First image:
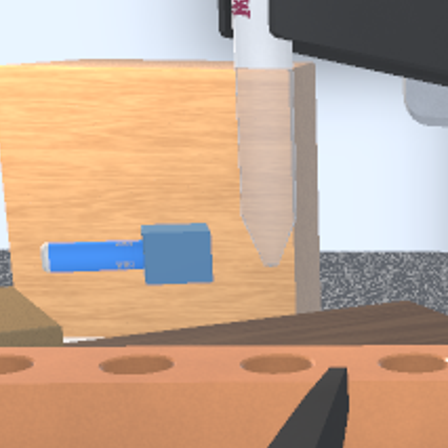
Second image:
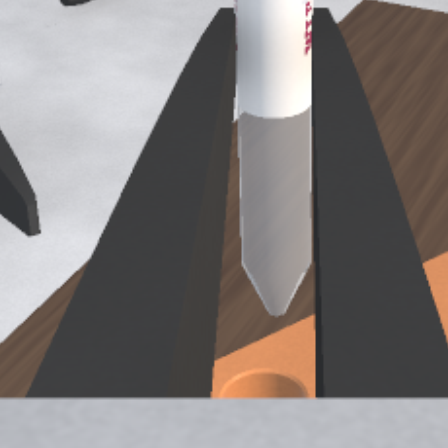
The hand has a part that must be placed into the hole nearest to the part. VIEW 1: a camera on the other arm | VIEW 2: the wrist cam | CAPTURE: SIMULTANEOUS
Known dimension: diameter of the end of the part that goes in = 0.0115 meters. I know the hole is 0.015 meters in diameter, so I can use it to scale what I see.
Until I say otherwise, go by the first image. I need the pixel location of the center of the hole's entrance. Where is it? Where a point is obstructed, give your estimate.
[277, 363]

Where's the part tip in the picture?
[271, 265]

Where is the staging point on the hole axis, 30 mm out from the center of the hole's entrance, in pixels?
[272, 223]

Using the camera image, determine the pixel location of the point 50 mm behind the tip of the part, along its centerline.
[262, 15]

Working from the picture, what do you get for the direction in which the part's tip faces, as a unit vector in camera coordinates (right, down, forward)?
[-0.02, 0.95, 0.30]

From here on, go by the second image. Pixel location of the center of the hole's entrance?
[263, 398]

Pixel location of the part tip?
[276, 310]

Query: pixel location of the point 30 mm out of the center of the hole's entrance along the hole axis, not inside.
[261, 258]

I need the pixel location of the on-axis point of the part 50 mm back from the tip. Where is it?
[274, 43]

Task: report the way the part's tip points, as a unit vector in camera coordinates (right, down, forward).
[0.00, 0.91, 0.42]

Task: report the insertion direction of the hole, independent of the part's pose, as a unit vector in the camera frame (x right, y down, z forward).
[0.00, 0.91, 0.42]

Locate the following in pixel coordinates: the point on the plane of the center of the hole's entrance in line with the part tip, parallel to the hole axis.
[277, 405]

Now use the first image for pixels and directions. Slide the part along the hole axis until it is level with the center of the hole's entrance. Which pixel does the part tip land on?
[274, 359]

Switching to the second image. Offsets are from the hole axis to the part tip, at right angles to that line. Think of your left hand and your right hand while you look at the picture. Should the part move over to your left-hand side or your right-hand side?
It should move over to the left-hand side.

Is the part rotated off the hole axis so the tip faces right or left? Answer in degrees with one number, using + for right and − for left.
0

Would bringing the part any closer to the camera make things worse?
Yes
